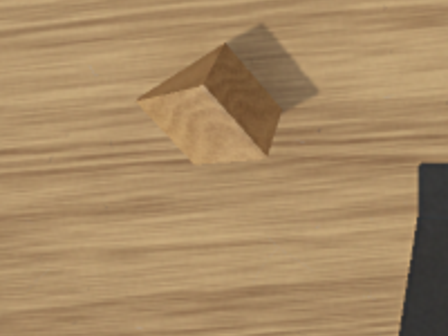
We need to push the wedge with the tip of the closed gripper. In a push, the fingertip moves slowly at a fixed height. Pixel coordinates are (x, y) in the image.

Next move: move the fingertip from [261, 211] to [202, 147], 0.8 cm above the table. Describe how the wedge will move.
It slides, and turns clockwise by about 25° (seen from above).
